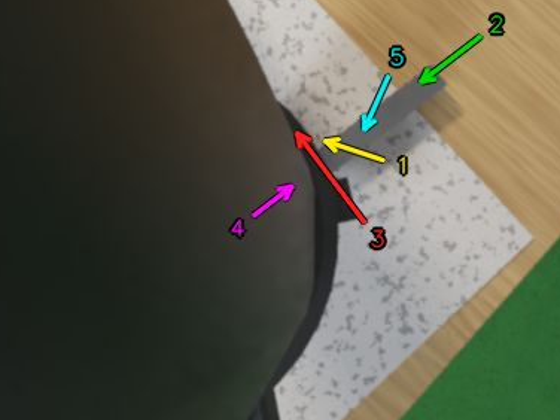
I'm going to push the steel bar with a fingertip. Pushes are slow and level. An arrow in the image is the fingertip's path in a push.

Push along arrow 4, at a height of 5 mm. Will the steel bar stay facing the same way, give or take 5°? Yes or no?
Yes
